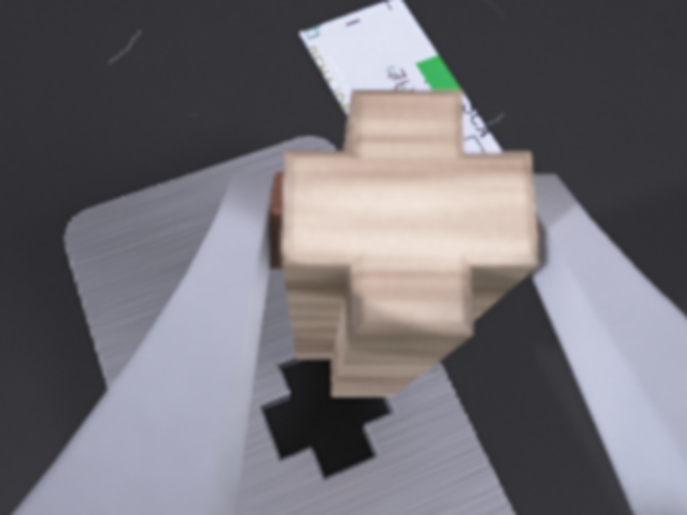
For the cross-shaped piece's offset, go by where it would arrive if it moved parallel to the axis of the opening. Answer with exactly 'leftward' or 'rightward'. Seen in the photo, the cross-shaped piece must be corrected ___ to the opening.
leftward
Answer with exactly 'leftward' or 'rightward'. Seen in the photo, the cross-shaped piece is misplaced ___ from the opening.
rightward
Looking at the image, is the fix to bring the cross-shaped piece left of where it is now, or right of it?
The fix is to bring it left.
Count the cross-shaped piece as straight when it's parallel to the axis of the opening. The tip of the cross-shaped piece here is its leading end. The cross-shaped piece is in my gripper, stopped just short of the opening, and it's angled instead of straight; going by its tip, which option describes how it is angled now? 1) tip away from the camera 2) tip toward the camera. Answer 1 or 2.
1
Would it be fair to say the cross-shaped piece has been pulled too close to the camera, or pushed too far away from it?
pushed
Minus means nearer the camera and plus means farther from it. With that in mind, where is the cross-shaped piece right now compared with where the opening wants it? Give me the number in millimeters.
+10 mm
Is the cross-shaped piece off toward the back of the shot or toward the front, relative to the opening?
Toward the back
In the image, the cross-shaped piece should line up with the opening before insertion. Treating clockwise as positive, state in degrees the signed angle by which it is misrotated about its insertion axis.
+23°
